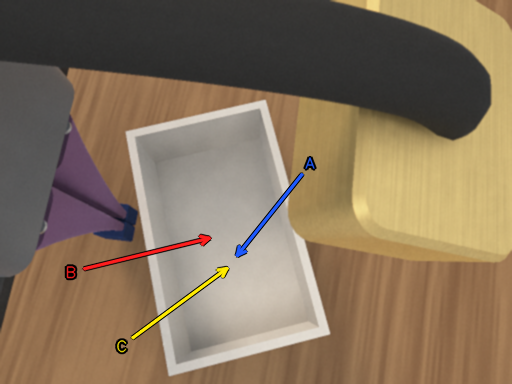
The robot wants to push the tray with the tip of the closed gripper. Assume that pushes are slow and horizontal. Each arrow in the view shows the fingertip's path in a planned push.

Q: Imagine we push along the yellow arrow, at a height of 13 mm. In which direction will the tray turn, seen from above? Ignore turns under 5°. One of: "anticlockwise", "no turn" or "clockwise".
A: anticlockwise
